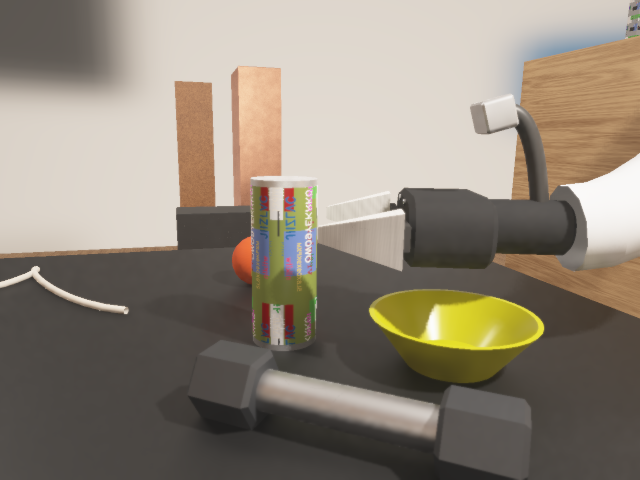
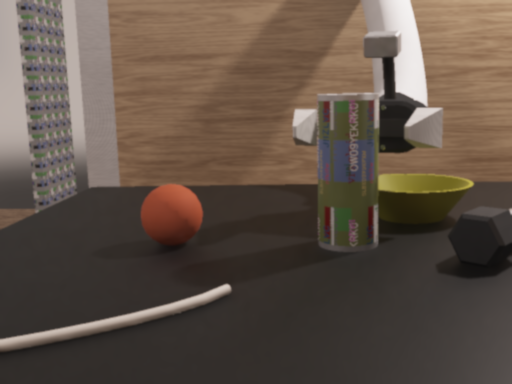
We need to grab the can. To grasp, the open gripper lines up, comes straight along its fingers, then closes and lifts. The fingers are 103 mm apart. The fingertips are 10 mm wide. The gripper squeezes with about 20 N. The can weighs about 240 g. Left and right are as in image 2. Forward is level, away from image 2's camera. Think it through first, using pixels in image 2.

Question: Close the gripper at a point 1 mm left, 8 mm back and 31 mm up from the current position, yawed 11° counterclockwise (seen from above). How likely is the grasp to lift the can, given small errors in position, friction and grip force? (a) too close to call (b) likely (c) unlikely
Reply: Open fingertips: [293, 100] and [407, 97]
Their height above the table: 129 mm
Way in: clear.
The fingers overlap it by 4 mm from their tips.
They meet a corner or a slope.
That's too steep for friction to hold.
Answer: c
